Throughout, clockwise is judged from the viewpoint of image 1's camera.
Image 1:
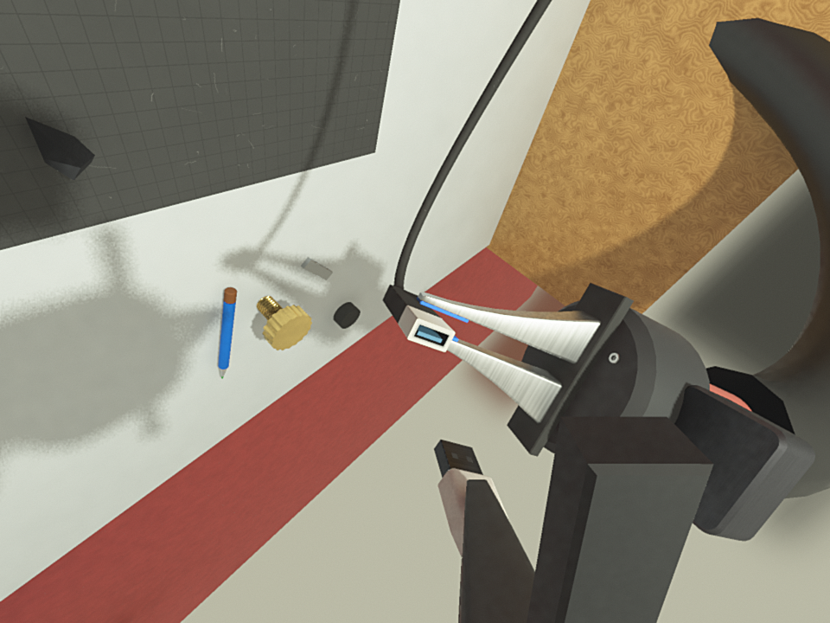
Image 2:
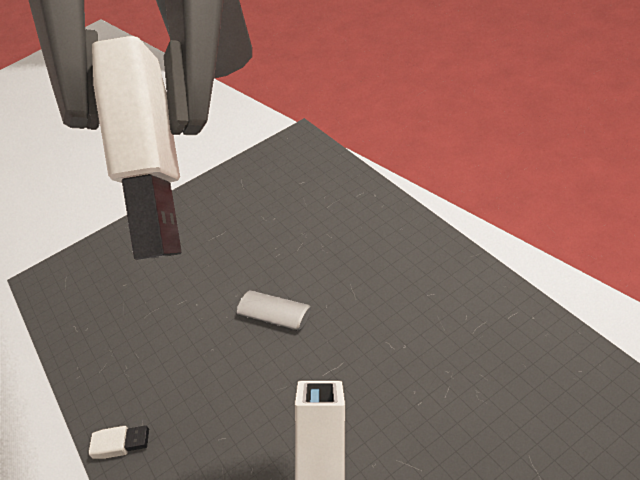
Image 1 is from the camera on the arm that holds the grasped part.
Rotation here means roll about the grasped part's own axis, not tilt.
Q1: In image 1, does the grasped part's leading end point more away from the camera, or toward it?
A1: Away
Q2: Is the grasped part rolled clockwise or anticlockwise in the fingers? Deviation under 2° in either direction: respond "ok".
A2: Clockwise
